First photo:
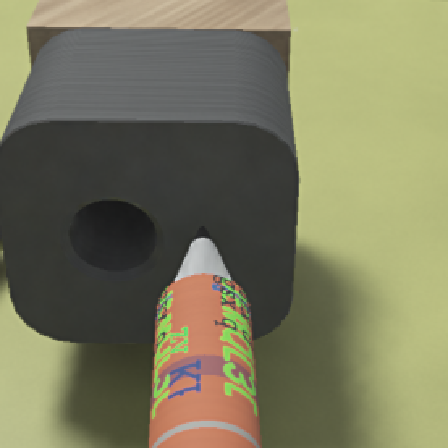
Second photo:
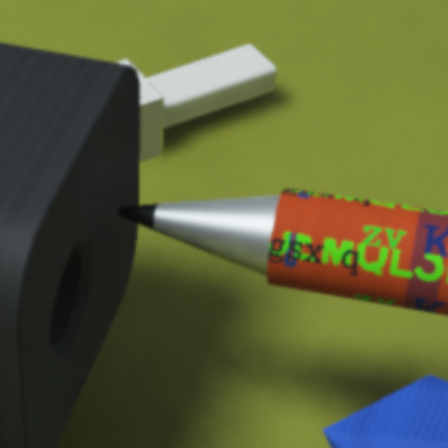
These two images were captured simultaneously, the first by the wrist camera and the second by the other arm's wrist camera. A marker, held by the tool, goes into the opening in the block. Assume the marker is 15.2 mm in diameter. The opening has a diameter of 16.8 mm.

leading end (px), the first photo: (202, 230)
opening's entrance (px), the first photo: (112, 240)
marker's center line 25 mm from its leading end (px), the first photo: (203, 311)
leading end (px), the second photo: (119, 211)
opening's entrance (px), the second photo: (72, 298)
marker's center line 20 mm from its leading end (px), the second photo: (243, 231)
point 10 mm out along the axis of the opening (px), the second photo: (134, 313)
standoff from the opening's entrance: 2 mm
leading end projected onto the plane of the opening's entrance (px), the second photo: (107, 208)
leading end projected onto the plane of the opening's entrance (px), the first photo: (202, 224)
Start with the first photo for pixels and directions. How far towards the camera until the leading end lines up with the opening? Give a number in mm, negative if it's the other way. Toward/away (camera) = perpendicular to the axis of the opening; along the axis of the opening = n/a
-6
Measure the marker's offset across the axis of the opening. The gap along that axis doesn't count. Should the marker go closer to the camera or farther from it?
Farther
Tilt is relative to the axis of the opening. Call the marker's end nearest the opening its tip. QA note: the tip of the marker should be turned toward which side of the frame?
Right
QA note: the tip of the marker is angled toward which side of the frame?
Left
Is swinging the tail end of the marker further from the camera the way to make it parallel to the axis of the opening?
yes
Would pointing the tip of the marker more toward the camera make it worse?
No
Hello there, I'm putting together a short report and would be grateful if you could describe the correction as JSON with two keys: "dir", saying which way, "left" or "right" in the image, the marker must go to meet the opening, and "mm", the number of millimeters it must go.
{"dir": "left", "mm": 17}
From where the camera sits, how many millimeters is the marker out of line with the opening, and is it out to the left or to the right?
17 mm, to the right
